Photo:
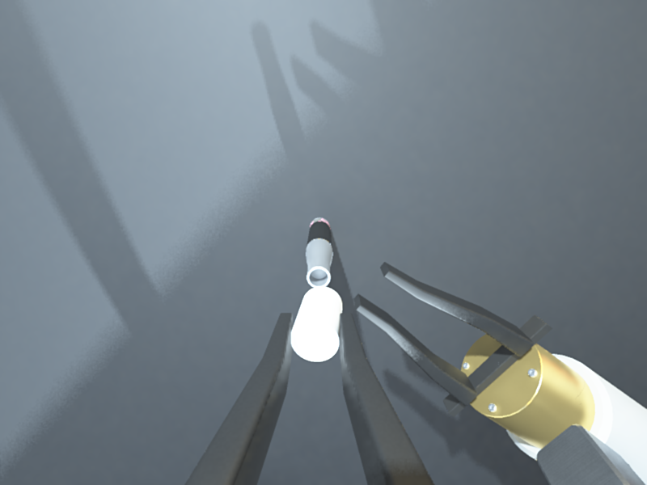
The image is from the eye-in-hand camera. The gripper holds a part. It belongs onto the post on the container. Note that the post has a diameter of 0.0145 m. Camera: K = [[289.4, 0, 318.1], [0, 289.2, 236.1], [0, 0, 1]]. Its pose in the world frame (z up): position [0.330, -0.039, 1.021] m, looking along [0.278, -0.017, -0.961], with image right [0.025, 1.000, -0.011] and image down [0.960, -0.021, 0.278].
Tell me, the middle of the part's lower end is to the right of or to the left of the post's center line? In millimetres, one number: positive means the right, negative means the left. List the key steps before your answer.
Leading end at [322, 304], post at [318, 277]
Gap along the axis ≈ 43.4 mm
Pushed straight on, it lands at [322, 268]
Its miss has a component of 3.7 px to the right
Scale that way ≈ 1.63 px/mm
Offset = 3.7 / 1.63 = 2.3 mm
Answer: 2.3
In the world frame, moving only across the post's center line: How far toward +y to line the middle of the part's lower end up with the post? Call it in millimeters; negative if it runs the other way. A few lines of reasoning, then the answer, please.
Move to the right ≈ -2.2 mm, along [0.03, 1.00, 0.00]
Move away from the viewer ≈ 6.1 mm, along [1.00, -0.03, 0.00]
y: -2.2 × 1.0 + 6.1 × -0.03 = -2.4 mm
Answer: -2.4
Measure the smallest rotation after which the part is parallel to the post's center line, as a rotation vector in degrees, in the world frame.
[-7, 0, 0]
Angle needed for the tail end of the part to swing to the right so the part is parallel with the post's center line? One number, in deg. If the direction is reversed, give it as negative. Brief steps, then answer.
Leading end at [322, 304]
20 mm back along its center line: [316, 329]
If it were straight, that would be at [322, 329]
The difference has a component of 5.7 px to the left
At about 2.51 px/mm, that's 5.7 / 2.51 = 2.3 mm
Its tail end leans asin(2.3 / 20) = 7° that way, so its leading end points to the right
Answer: 7
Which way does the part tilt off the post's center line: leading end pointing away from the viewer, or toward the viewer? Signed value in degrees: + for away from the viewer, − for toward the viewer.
0
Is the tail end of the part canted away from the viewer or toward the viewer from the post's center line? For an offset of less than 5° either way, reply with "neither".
neither
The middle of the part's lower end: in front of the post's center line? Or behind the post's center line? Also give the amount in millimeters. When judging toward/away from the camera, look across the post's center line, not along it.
in front, 6.1 mm
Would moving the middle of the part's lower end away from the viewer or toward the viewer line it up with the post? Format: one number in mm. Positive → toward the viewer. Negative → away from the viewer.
-6.1
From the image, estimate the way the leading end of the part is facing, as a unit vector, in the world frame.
[0.00, 0.11, -0.99]
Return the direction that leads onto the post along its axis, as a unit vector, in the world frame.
[0.00, 0.00, -1.00]
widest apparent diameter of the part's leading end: 39 px
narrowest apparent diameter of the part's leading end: 35 px
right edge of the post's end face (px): [330, 277]
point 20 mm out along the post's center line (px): [318, 292]
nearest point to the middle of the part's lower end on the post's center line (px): [317, 316]
